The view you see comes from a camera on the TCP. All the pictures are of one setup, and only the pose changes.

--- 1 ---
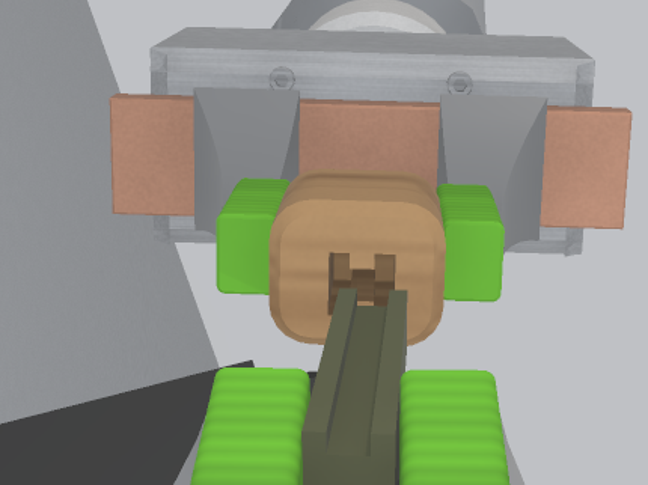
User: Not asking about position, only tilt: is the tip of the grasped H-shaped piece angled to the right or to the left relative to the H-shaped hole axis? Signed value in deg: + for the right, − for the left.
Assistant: 2.5
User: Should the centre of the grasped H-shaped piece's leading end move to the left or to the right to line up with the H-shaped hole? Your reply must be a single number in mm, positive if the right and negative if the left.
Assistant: -1.7
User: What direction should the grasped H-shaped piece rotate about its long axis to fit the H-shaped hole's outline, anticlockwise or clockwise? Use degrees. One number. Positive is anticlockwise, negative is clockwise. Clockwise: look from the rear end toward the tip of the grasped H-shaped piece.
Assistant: -1.2
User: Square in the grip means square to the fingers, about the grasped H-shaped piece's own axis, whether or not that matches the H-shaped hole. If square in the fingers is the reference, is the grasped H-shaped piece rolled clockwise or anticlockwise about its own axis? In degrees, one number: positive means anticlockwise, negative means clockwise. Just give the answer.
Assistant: 0.0
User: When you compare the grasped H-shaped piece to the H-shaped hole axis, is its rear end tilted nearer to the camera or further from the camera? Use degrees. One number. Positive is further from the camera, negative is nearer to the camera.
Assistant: 0.0
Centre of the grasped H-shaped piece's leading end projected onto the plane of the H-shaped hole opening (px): [374, 284]
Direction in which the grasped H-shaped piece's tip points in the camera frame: [0.07, -0.20, 0.98]

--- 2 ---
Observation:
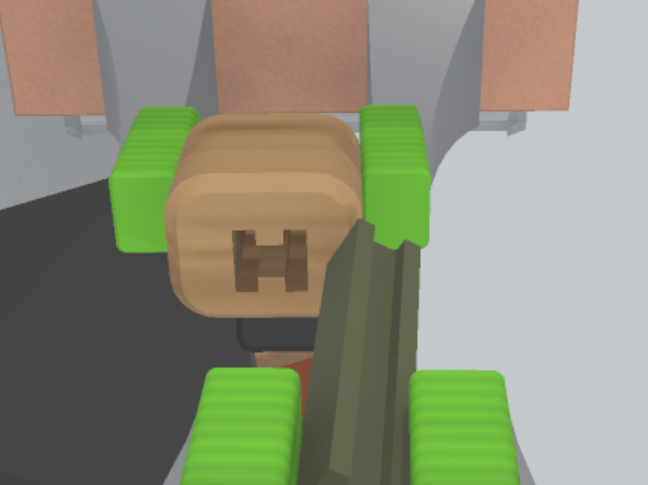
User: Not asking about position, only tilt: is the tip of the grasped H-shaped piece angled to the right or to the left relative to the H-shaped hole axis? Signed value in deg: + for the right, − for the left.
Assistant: 4.6
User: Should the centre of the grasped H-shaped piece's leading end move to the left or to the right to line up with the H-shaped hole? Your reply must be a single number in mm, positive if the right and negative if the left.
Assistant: -11.6
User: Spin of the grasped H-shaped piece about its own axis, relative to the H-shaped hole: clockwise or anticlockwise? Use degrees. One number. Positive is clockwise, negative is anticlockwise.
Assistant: 28.5
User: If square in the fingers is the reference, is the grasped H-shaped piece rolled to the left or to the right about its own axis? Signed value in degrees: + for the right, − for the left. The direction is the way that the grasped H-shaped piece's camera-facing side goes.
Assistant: 28.4
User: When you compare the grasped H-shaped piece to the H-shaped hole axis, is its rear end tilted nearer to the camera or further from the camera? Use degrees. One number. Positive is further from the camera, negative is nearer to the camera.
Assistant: 7.7
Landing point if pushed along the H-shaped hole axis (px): [372, 246]
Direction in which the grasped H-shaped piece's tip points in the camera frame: [0.07, -0.54, 0.84]

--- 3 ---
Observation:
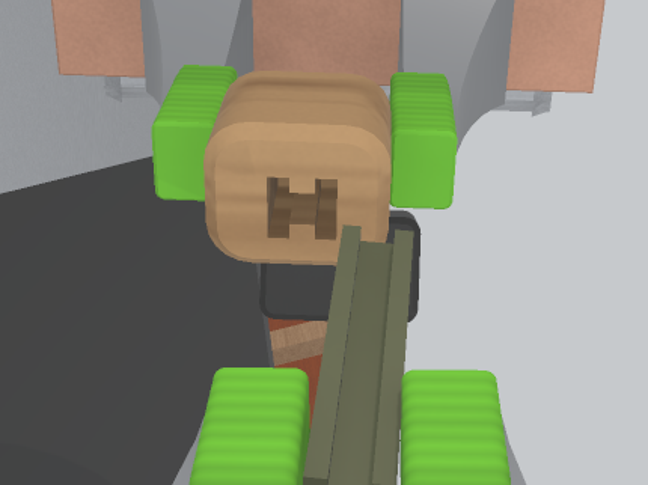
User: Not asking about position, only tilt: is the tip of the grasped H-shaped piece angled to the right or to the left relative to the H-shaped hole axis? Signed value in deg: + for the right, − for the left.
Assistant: 2.8
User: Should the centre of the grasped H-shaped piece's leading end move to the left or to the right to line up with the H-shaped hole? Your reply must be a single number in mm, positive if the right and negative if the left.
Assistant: -9.0
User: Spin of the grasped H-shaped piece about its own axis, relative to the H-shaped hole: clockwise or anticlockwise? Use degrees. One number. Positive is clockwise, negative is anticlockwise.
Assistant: 1.9
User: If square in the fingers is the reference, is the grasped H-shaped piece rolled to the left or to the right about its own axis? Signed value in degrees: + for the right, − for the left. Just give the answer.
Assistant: 3.4
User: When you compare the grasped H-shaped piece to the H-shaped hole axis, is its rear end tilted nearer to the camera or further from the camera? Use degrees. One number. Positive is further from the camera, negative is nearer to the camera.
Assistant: 7.9
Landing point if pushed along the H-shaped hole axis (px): [377, 212]
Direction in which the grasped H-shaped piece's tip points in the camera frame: [0.08, -0.54, 0.84]

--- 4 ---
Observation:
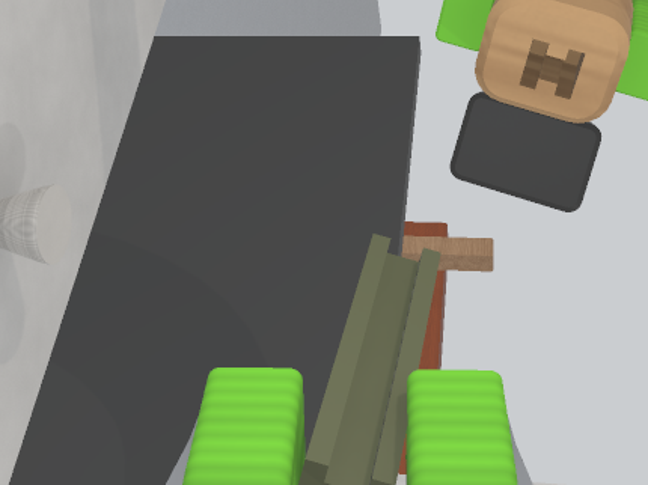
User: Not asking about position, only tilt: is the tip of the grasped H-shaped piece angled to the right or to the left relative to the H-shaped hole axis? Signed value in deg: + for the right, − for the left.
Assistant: -4.8
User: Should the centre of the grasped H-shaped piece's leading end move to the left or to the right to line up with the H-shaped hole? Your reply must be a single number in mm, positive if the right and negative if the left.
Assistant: 10.8
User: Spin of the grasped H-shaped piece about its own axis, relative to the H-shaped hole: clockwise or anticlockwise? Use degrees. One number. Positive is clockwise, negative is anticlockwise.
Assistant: 1.3
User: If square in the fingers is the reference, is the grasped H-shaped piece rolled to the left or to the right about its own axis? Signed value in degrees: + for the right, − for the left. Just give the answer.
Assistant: 12.3
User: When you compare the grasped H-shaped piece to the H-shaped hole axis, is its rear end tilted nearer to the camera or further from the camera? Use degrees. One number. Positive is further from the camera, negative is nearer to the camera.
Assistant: -1.1
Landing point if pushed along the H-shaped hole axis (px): [482, 61]
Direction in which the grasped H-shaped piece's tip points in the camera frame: [0.17, -0.47, 0.87]

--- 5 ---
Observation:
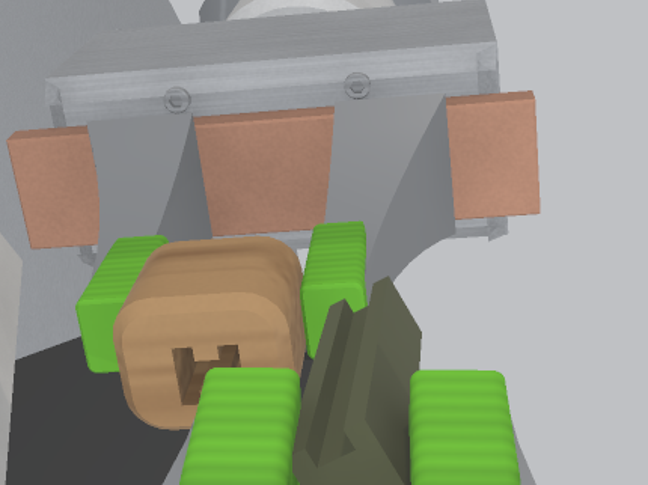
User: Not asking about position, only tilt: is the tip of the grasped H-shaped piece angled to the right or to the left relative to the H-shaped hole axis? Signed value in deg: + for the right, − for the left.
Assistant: 3.5
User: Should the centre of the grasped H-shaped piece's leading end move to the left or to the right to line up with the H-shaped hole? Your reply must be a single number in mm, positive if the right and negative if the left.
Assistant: -18.1
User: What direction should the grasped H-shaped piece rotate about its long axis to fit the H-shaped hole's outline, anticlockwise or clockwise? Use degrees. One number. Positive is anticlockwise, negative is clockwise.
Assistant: -24.7
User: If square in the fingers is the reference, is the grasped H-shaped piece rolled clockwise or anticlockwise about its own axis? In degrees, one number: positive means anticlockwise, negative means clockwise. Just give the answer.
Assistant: 30.0
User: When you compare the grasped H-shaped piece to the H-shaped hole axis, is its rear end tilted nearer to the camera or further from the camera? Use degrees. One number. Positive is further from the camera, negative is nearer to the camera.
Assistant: -7.0
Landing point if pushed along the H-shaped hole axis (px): [377, 291]
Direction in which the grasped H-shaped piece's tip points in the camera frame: [0.08, -0.21, 0.97]
